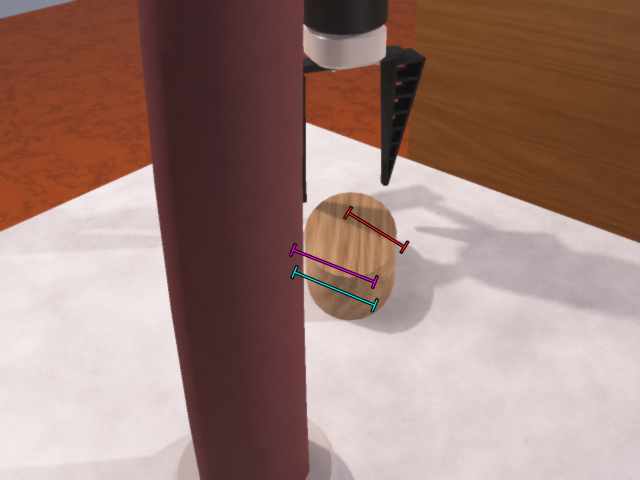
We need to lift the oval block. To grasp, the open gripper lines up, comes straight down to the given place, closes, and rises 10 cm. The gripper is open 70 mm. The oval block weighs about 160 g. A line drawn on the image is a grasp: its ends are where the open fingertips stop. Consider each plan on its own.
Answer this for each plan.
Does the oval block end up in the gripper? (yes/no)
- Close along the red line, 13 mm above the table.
no
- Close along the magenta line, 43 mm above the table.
no
